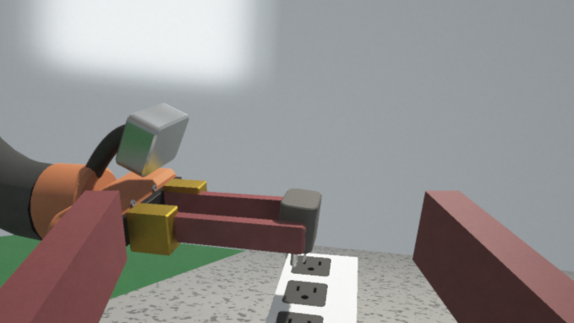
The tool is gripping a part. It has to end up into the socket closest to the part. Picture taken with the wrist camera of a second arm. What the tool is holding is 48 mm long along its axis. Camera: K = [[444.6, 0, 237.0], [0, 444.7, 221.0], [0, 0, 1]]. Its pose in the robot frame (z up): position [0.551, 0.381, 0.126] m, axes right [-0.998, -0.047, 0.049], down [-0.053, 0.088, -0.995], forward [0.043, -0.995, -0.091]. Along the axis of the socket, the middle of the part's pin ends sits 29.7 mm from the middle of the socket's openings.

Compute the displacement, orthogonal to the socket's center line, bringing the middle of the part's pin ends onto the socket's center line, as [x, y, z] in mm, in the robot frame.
[-9.2, -6.3, 2.6]
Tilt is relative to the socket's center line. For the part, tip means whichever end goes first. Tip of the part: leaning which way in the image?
Left
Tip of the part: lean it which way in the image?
Right
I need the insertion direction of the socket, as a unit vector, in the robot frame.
[-0.06, -0.30, -0.95]
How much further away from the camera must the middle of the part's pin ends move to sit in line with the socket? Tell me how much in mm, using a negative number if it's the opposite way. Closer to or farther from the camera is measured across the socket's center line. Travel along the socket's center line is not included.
7
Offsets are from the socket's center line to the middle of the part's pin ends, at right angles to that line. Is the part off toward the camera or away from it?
toward
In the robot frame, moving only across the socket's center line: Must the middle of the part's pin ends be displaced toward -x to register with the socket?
yes
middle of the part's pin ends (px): [294, 261]
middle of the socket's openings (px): [305, 292]
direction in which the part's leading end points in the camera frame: [-0.05, 0.92, 0.39]
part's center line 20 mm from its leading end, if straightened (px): [295, 235]
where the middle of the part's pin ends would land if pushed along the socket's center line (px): [293, 297]
